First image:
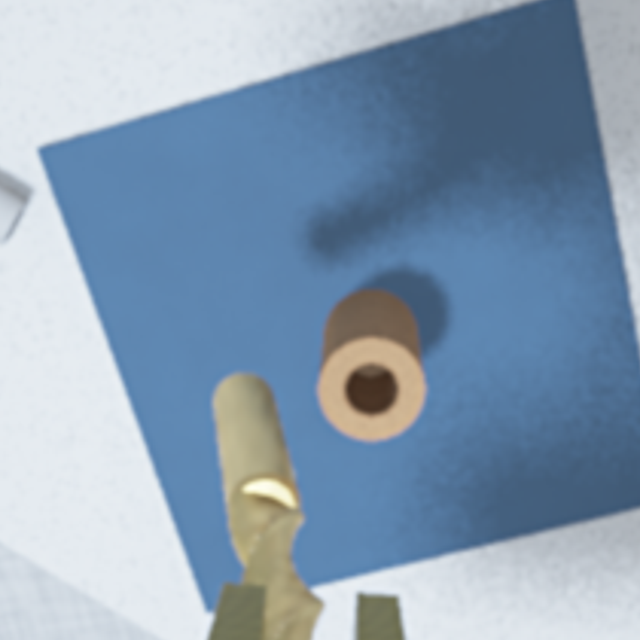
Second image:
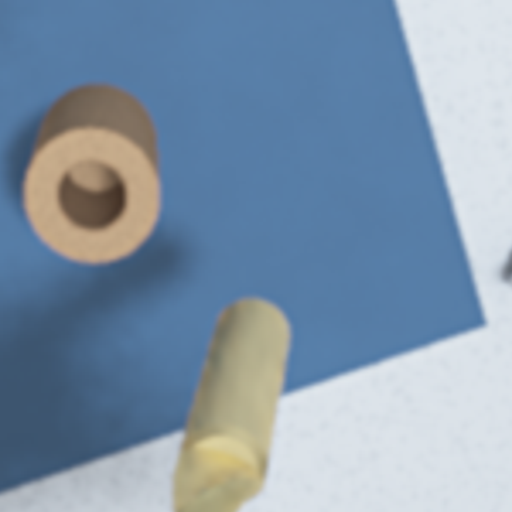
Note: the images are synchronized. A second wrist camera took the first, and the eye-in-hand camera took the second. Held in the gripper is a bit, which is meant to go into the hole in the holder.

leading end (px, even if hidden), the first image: (244, 400)
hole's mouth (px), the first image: (371, 390)
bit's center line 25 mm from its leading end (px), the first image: (252, 446)
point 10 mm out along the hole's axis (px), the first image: (372, 404)
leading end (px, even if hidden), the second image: (252, 332)
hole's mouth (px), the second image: (92, 196)
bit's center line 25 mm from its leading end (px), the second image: (239, 390)
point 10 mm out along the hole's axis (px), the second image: (90, 211)
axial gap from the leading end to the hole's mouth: 43.6 mm
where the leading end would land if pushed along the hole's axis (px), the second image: (237, 254)
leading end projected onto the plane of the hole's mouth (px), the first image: (258, 335)

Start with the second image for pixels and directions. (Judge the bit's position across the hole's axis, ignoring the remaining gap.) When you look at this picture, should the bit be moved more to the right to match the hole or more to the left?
left

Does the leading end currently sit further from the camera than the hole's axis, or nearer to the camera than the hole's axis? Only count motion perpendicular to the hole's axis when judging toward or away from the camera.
further

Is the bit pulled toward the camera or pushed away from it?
pushed

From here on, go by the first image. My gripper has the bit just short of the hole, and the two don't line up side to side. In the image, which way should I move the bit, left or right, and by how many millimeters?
Right, 26.6 mm

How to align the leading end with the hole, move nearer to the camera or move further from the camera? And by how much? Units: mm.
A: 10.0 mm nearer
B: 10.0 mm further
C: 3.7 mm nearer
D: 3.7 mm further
B

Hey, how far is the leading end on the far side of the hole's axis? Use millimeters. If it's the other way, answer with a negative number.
-10.0
